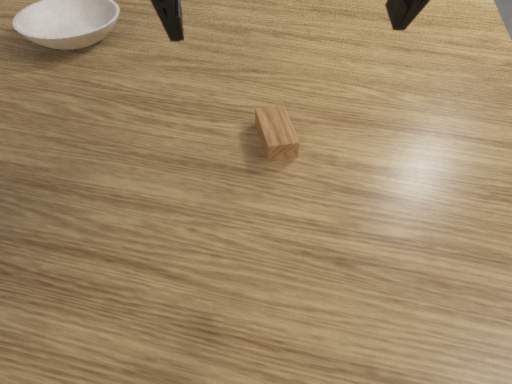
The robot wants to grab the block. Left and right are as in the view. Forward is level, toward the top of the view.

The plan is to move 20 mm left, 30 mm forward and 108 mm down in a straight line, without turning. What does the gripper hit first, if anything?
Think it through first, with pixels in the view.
Path of the gripper's tip: (288, 22) to (250, 141)
Height above the table: 97 mm to -11 mm
After 99 mm, a finger hits the table at (179, 146).
Answer: The table
